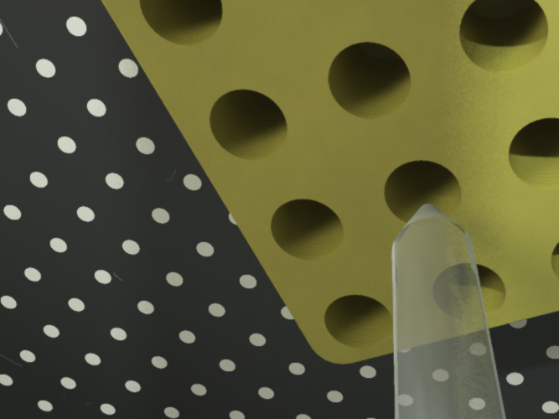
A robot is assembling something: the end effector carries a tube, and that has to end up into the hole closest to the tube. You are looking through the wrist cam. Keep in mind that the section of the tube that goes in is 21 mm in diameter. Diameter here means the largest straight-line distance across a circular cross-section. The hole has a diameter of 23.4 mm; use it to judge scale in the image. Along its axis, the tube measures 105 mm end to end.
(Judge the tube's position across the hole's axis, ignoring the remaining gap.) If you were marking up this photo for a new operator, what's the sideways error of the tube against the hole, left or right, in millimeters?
Right, 2.2 mm
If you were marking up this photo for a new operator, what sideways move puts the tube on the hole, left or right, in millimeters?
Left, 2.2 mm
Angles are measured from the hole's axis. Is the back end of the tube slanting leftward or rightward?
It slants rightward.
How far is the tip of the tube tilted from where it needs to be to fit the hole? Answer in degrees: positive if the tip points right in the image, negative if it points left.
-6°
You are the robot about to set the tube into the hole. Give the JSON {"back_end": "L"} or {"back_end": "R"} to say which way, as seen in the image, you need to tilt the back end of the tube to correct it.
{"back_end": "L"}
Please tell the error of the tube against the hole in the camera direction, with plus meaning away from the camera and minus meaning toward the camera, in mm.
-2.9 mm
